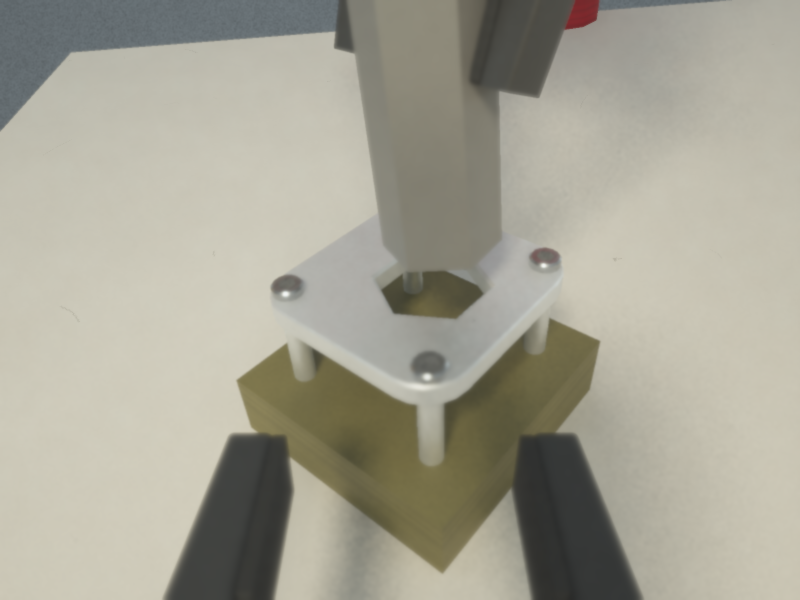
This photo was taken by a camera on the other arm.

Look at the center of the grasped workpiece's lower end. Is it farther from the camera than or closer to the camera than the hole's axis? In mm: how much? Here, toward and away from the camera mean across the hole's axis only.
Closer, 2.8 mm
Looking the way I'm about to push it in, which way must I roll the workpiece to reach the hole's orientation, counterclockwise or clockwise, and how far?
Clockwise, 5°.
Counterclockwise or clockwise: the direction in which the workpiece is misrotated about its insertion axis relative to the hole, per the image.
counterclockwise
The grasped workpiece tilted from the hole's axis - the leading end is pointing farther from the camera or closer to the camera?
Closer
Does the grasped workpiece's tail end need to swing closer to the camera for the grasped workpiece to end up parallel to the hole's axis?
Yes
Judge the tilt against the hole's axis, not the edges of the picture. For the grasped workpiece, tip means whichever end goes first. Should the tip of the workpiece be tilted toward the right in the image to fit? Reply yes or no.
no
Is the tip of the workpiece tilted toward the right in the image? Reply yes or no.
yes
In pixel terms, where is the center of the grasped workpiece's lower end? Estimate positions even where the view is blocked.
(441, 242)
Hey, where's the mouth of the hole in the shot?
(432, 280)
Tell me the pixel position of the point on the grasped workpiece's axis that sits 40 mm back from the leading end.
(422, 17)
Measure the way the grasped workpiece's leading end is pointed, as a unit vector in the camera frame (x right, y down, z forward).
[0.11, 0.81, 0.58]
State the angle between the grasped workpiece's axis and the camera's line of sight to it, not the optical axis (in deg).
60°
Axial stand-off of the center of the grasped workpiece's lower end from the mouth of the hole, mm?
11.5 mm
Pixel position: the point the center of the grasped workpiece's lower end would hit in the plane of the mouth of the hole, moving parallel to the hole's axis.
(442, 289)
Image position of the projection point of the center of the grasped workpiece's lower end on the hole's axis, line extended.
(431, 234)
